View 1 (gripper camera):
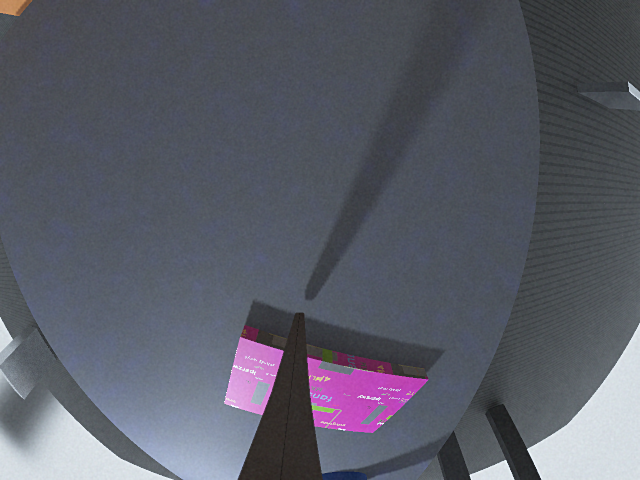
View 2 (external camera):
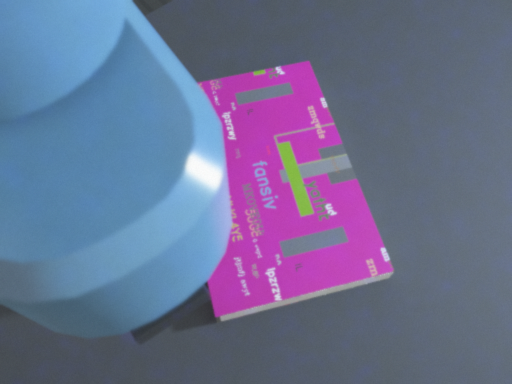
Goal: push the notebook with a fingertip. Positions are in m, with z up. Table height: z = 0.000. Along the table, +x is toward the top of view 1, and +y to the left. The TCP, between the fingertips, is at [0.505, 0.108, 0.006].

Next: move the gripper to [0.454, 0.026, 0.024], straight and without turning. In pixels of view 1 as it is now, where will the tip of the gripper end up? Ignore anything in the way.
[421, 382]

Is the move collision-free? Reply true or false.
true
